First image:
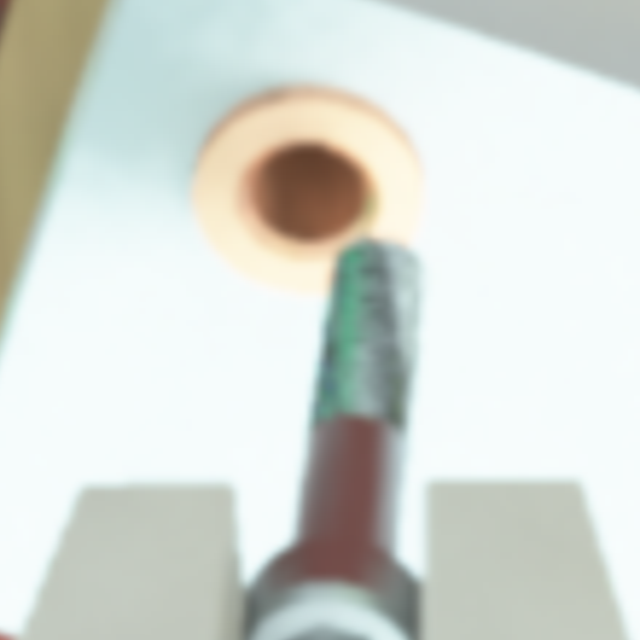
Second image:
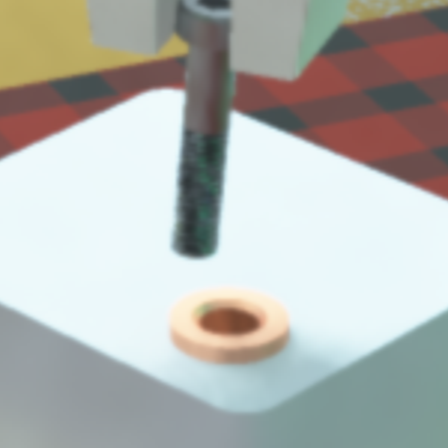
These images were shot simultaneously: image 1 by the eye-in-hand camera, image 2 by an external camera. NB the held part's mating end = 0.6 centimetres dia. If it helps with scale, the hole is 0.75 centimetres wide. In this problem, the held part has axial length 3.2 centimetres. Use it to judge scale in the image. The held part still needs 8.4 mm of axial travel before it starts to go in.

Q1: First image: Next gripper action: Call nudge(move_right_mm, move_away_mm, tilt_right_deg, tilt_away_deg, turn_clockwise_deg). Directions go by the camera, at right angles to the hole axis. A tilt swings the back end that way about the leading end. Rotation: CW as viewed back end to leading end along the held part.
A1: nudge(-4.6, 0.6, 3, -3, 0)
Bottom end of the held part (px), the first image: (378, 271)
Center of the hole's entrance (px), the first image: (308, 201)
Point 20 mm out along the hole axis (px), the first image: (292, 391)
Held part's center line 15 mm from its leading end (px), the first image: (358, 433)
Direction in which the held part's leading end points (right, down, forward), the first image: [0.05, -0.75, 0.66]
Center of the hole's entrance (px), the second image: (229, 316)
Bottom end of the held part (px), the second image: (194, 249)
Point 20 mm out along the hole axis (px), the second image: (233, 169)
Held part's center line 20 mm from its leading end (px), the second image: (208, 98)
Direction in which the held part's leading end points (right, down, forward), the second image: [-0.08, 0.91, 0.40]
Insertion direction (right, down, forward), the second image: [-0.01, 0.91, 0.42]
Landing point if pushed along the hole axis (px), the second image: (192, 310)
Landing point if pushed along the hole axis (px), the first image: (381, 198)
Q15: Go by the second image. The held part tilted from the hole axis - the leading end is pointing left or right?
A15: Left
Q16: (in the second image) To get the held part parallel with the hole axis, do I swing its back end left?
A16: Yes
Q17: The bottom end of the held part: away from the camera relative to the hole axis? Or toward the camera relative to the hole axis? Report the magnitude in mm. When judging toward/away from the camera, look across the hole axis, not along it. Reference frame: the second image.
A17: 1.4 mm away
